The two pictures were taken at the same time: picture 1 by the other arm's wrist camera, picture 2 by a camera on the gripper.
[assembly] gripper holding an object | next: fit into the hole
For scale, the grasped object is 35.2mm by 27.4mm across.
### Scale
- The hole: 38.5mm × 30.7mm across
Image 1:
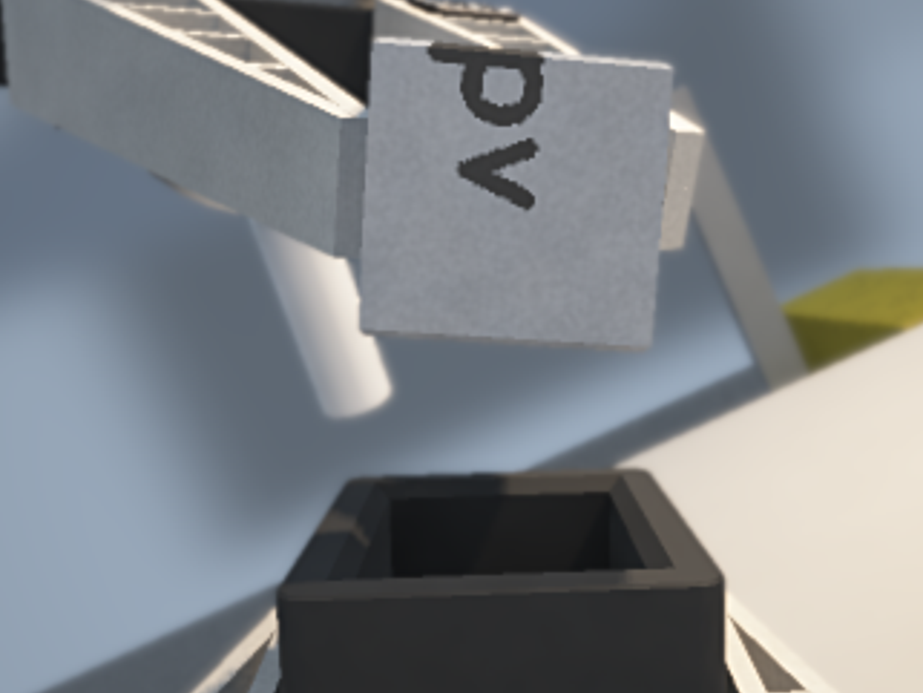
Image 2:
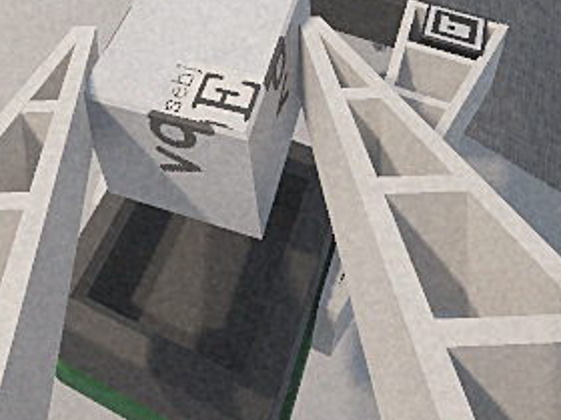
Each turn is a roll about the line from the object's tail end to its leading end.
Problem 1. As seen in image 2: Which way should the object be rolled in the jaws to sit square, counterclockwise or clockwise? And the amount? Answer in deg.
23° counterclockwise

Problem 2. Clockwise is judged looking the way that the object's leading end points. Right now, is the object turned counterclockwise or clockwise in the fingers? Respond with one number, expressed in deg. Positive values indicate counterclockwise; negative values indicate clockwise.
-23

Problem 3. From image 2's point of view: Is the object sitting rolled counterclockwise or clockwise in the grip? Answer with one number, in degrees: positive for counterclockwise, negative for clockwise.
-23

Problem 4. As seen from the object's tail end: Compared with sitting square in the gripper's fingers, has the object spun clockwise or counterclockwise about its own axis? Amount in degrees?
23° clockwise
